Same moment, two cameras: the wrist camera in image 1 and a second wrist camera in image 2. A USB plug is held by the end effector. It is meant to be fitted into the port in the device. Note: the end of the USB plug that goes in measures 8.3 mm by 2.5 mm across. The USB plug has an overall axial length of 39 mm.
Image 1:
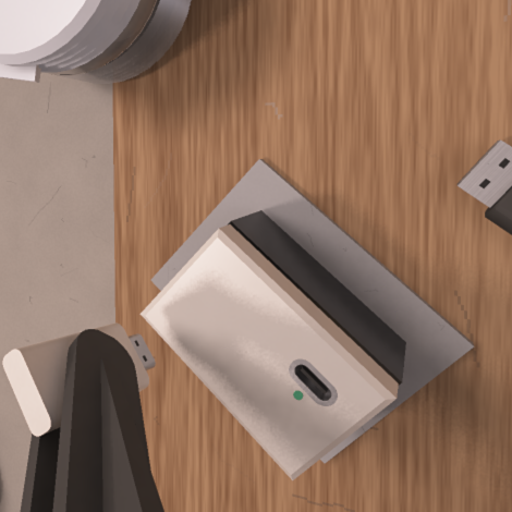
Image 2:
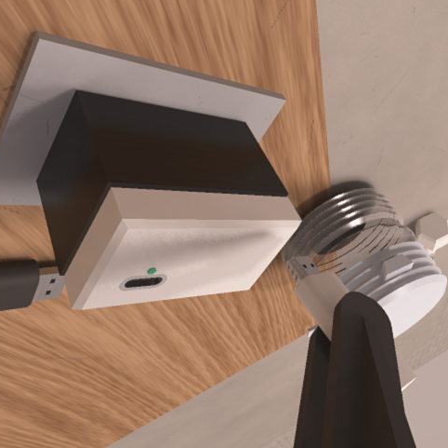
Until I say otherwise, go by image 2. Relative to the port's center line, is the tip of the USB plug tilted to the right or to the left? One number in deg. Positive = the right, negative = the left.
-8
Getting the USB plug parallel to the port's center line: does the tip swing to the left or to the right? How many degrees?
right, 8°
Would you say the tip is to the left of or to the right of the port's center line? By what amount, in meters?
right, 0.0344 m
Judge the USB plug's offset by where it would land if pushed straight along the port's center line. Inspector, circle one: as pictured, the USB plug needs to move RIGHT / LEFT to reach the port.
Left
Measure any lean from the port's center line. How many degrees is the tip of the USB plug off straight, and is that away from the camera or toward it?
4°, toward the camera
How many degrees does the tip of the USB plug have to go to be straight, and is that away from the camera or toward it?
4°, away from the camera
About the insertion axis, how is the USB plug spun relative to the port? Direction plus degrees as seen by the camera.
CW 11°
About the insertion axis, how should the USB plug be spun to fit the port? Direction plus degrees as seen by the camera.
CCW 11°
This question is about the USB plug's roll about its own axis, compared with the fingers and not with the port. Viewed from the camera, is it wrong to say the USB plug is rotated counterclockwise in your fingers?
Yes
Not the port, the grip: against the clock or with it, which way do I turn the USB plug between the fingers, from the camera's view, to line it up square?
against
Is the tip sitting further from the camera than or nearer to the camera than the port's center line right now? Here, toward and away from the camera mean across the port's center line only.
further
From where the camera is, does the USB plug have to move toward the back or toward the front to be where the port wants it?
front
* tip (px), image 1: [145, 350]
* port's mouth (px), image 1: [312, 382]
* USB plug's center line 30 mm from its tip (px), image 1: [58, 380]
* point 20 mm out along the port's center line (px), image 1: [294, 419]
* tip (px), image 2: [297, 259]
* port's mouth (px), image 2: [143, 282]
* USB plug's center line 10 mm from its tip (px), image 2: [321, 290]
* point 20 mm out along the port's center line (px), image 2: [170, 358]
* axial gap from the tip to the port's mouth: 0.0107 m
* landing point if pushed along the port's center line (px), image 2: [279, 226]
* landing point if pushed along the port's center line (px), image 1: [163, 337]
